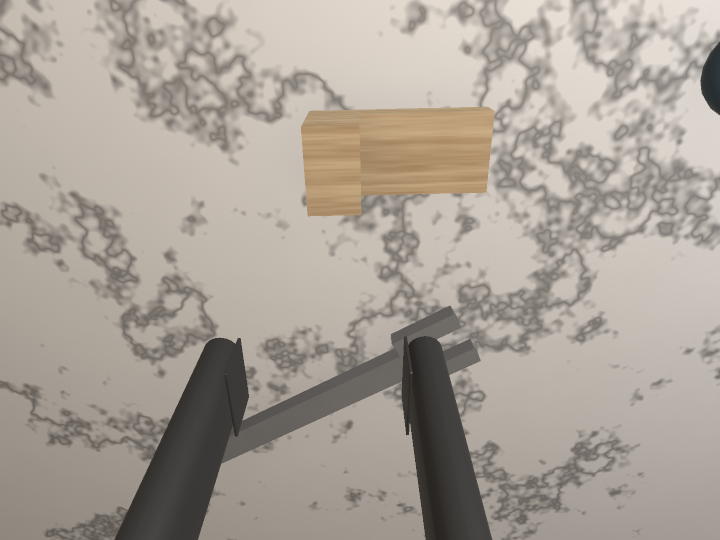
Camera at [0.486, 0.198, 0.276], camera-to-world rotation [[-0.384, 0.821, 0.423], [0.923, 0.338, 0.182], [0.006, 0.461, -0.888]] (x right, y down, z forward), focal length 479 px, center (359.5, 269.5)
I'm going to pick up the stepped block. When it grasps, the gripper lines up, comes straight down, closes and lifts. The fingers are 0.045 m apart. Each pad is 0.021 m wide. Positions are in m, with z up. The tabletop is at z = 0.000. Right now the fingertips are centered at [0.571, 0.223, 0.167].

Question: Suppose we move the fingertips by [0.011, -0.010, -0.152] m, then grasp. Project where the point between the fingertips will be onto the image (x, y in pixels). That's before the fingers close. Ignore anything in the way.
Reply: [317, 206]

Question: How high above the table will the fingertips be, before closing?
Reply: 0.015 m

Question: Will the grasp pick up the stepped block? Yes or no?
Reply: No
